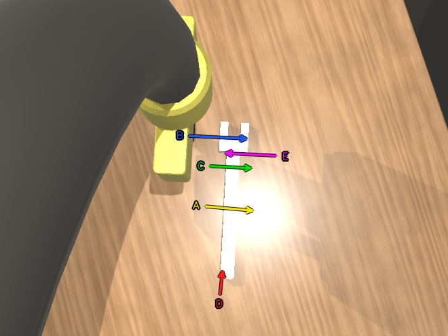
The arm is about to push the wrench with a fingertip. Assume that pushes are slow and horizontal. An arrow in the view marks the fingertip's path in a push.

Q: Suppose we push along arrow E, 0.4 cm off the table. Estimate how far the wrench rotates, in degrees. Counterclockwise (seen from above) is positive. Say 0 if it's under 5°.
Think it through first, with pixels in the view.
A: The push goes from [275, 155] to [226, 153].
In the view, it goes mostly left.
The center of mass is at [231, 192].
The push's line passes above the center of mass.
Pushing left, above the center of mass, turns it counterclockwise.
Answer: 17
